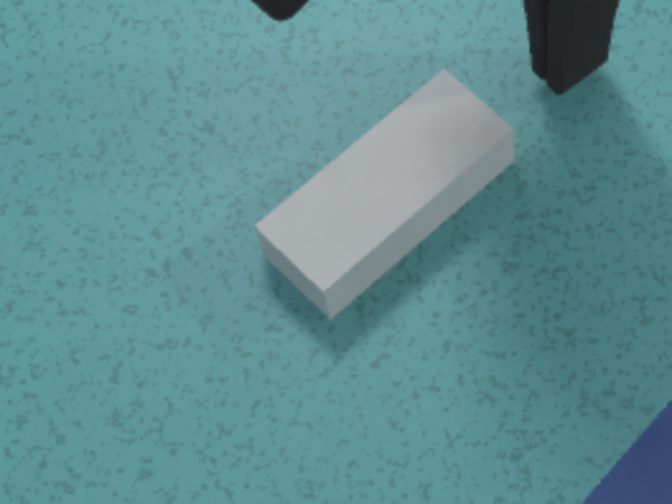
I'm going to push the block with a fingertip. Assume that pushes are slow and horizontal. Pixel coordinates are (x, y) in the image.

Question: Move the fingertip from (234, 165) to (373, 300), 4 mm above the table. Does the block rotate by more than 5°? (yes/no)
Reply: yes
